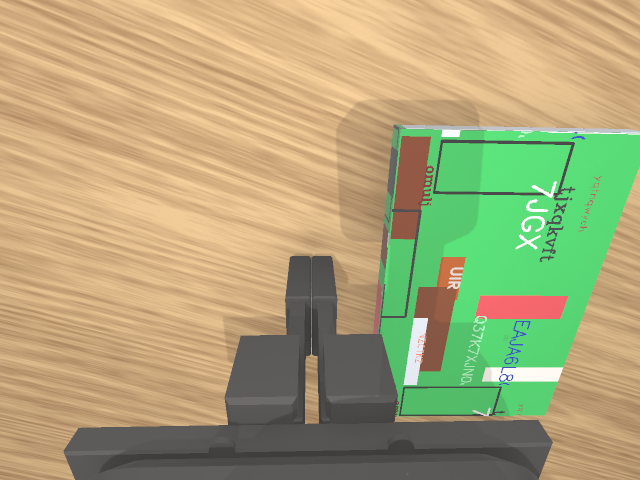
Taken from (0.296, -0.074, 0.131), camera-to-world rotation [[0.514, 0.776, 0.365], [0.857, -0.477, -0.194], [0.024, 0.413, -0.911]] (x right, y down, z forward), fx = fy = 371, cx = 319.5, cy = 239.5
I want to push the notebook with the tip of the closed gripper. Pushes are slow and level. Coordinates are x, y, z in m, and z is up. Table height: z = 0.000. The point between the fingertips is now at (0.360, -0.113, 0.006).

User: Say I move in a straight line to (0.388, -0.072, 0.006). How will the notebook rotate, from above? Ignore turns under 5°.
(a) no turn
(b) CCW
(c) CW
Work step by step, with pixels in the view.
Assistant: The push goes from (311, 282) to (437, 287).
In the view, it goes mostly right.
The center of mass is at (480, 291).
The push's line passes through the center of mass.
Pushing right, through the center of mass, slides it with almost no turn.
Answer: a

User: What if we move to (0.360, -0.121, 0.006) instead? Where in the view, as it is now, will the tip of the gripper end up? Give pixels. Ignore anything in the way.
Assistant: (293, 291)

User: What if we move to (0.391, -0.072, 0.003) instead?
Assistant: (438, 289)

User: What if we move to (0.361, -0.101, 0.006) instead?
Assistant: (340, 268)
